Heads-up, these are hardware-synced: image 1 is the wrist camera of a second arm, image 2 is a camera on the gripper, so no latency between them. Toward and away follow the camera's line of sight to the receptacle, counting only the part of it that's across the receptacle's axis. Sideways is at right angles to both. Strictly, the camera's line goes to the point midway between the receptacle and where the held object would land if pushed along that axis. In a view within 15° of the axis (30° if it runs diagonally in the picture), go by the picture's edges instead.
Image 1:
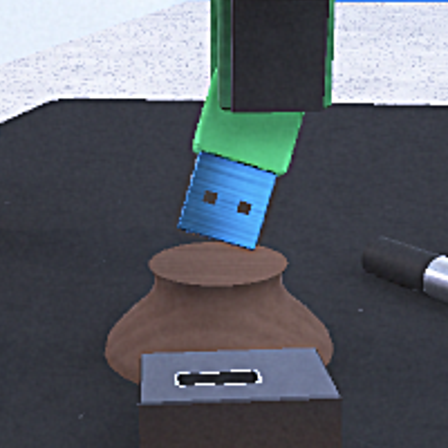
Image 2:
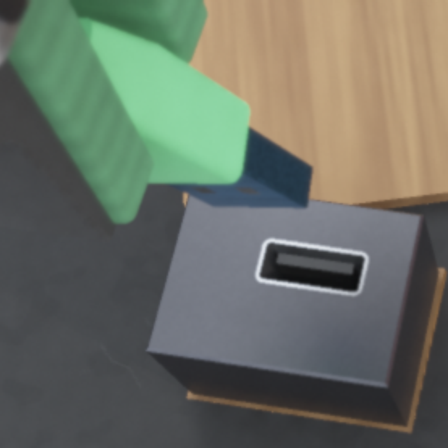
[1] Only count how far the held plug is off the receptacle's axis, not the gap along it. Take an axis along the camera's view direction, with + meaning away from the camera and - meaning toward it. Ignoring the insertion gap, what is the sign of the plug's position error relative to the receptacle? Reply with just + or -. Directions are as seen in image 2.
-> -

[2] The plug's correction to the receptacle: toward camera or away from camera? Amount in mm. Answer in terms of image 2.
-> Away from camera, 0.9 mm.

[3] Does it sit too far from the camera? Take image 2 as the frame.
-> No.

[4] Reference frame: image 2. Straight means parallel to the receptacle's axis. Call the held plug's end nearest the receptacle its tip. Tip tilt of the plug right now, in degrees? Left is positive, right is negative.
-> -21.4°

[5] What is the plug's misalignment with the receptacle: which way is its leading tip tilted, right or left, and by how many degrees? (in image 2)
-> Right, 21.4 degrees

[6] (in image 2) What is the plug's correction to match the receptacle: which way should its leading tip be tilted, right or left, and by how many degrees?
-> Left, 21.4 degrees

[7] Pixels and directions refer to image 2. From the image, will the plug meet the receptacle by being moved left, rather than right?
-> No
